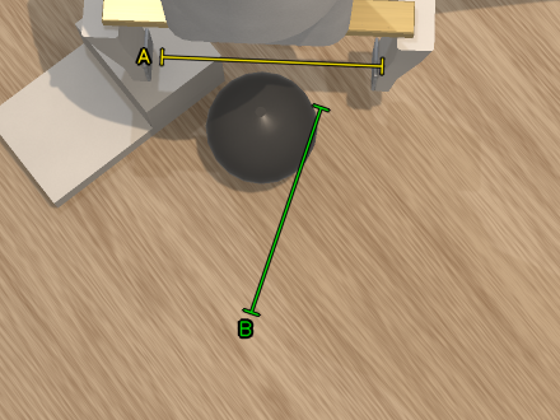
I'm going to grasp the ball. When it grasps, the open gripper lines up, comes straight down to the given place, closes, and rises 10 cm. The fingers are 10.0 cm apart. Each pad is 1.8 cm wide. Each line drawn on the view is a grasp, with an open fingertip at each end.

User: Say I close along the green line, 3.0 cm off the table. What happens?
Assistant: A finger hits the ball on the way in.
